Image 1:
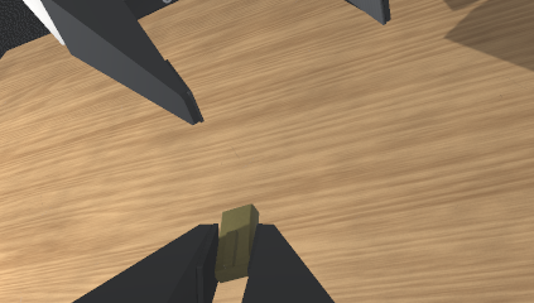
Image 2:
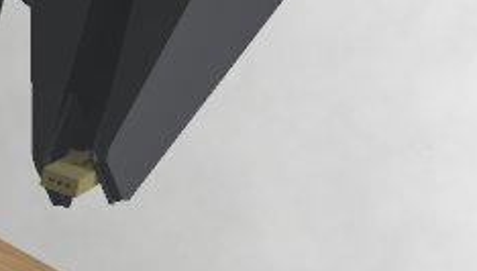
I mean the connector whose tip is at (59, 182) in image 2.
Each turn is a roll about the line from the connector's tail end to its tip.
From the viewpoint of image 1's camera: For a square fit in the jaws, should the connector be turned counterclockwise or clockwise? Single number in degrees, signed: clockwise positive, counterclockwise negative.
+24
